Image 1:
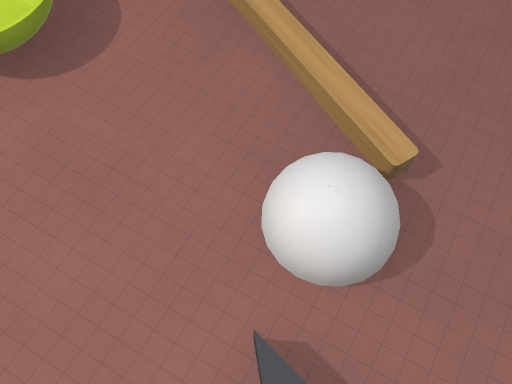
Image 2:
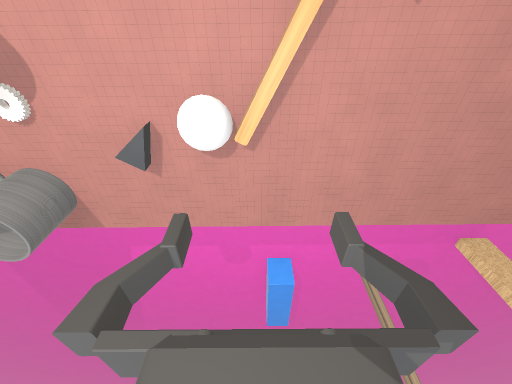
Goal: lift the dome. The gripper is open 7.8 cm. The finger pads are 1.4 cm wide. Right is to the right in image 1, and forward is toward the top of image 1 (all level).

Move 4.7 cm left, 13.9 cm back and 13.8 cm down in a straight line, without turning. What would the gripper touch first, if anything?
Nothing
